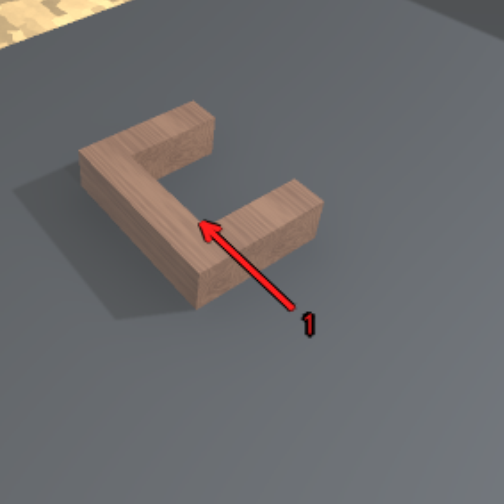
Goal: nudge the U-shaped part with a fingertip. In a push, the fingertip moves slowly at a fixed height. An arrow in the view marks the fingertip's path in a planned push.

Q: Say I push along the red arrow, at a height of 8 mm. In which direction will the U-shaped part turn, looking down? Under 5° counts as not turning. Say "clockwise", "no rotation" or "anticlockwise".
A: no rotation
